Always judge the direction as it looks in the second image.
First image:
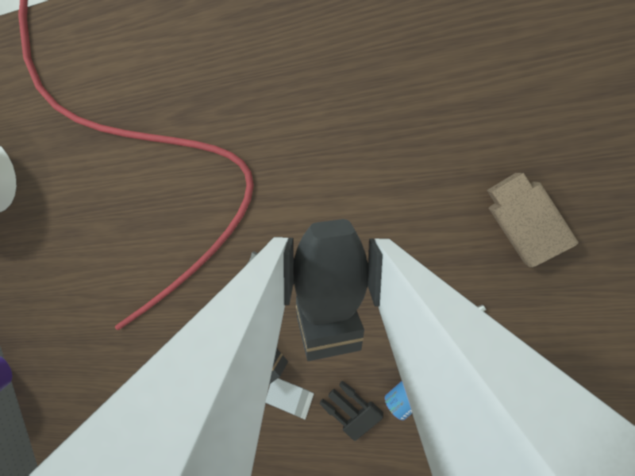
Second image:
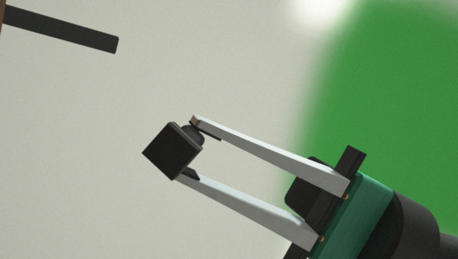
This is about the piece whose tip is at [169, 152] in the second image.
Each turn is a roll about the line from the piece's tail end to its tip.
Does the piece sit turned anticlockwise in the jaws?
no

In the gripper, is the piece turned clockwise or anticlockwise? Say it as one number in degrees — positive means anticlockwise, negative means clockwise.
-14
